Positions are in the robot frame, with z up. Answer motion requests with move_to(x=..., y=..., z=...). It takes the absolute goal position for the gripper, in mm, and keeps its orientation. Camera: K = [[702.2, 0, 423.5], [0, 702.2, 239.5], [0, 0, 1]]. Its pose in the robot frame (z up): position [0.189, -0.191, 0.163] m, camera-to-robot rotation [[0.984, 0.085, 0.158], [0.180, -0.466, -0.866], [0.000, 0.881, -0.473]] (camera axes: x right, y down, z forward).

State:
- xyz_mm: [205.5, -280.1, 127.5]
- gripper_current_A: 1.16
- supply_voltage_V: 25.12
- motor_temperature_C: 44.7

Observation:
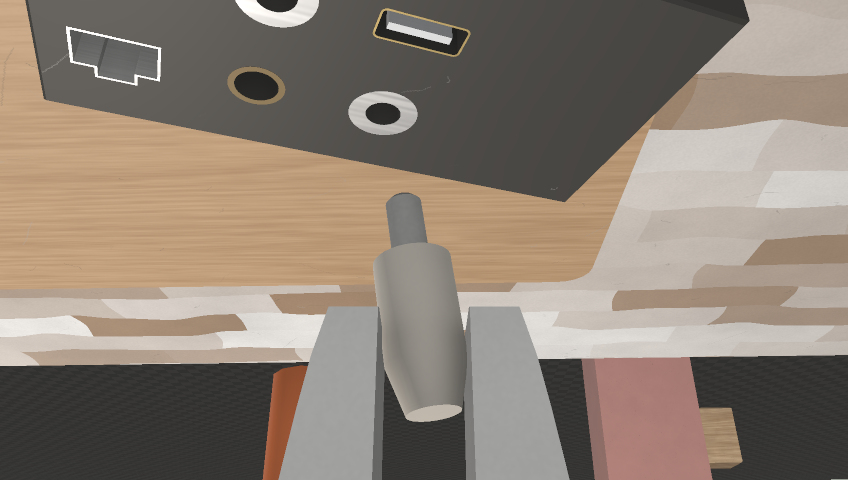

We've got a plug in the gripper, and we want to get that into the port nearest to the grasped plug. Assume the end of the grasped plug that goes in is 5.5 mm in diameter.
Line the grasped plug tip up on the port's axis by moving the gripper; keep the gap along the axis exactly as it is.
move_to(x=202.0, y=-280.4, z=127.5)
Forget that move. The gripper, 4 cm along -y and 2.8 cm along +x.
move_to(x=233.5, y=-320.1, z=127.5)
